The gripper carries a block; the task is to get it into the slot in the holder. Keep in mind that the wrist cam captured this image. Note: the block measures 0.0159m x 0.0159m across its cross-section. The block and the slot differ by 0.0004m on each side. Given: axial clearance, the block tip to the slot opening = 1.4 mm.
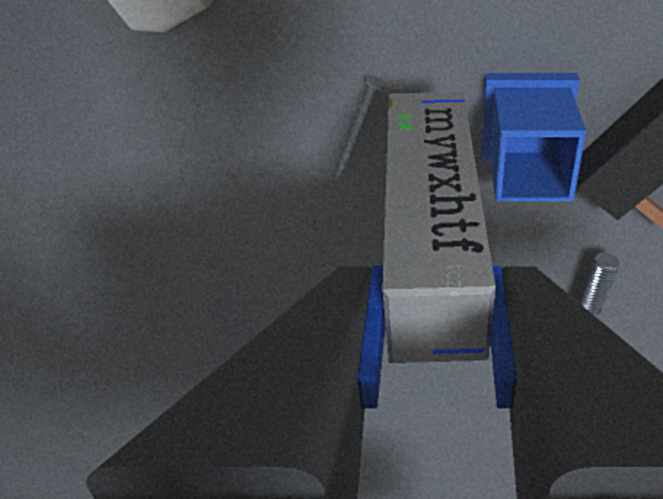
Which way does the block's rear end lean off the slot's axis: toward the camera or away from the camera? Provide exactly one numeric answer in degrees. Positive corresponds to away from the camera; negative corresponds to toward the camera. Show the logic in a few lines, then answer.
If it were straight, the block would be seen about 28° from end-on
It's seen about 28° from end-on
Its rear end leans 28 - 28 = 0°
Answer: 0

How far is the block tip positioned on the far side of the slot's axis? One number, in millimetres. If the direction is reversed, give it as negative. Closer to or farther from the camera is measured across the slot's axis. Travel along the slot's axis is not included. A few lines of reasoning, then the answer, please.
Tip at (426, 125), slot at (538, 168)
Gap along the axis ≈ 1.4 mm
Pushed straight in, it lands at (426, 122)
Its miss has a component of 60.9 px toward the camera
Scale that way ≈ 3.84 px/mm
Offset = 60.9 / 3.84 = 15.9 mm
Answer: -15.9

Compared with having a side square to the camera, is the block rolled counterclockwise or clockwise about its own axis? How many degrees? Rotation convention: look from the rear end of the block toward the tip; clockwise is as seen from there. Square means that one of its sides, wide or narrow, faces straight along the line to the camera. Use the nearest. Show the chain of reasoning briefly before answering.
Across its tip, its midline runs from (394, 125) to (458, 124)
Square to the camera, that would run from (394, 127) to (458, 123)
So it's rolled about 3° clockwise
Answer: 3 degrees clockwise

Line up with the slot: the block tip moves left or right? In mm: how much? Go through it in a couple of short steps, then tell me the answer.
Tip at (426, 125), slot at (538, 168)
Gap along the axis ≈ 1.4 mm
Pushed straight in, it lands at (426, 122)
Its miss has a component of 106.1 px left
Scale that way ≈ 4.34 px/mm
Offset = 106.1 / 4.34 = 24.4 mm
Answer: 24.4 mm right
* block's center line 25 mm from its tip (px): (430, 188)
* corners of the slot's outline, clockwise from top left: (506, 137), (579, 137), (568, 197), (501, 197)
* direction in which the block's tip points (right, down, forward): [-0.04, -0.68, 0.73]
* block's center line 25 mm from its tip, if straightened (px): (425, 188)
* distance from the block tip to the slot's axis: 29.1 mm
